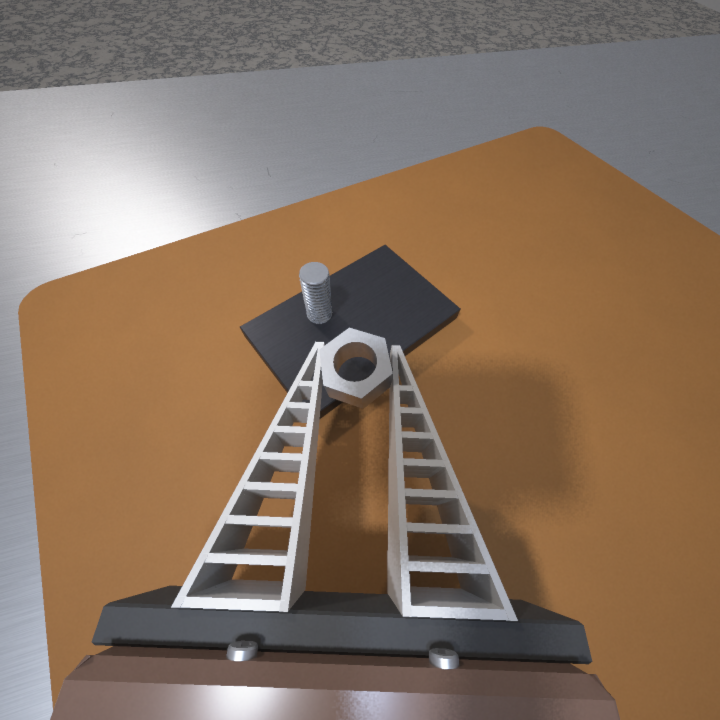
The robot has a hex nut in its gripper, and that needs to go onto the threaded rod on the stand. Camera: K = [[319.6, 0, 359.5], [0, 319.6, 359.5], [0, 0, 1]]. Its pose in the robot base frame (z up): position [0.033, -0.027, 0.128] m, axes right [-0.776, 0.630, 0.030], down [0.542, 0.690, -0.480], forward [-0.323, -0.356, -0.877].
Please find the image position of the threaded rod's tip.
[314, 272]
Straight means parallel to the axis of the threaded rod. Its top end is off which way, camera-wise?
Toward the camera.
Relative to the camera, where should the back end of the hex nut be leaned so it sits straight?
Away from the camera
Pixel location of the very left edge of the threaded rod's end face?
[299, 272]
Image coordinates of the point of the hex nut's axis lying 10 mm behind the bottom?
[355, 361]
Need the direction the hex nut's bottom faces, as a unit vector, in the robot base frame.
[-0.12, 0.01, -0.99]
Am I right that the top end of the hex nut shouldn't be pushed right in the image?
No
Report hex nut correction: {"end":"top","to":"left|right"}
{"end":"top","to":"right"}
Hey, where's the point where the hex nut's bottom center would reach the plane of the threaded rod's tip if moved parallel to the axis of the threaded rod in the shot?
[357, 380]
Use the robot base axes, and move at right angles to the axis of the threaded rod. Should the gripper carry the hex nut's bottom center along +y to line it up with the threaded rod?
no
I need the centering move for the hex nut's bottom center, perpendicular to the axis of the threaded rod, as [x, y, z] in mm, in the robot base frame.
[-15.8, -46.5, 0.0]
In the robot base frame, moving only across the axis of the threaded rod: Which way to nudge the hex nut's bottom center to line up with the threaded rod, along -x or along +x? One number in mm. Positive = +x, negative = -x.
-15.8
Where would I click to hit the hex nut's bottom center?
[357, 374]
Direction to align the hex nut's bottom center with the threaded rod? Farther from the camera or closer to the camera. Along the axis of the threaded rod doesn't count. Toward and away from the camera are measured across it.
farther
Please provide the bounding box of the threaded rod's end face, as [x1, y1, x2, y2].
[299, 261, 328, 283]
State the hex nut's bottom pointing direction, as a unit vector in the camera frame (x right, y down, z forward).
[0.07, 0.42, 0.90]
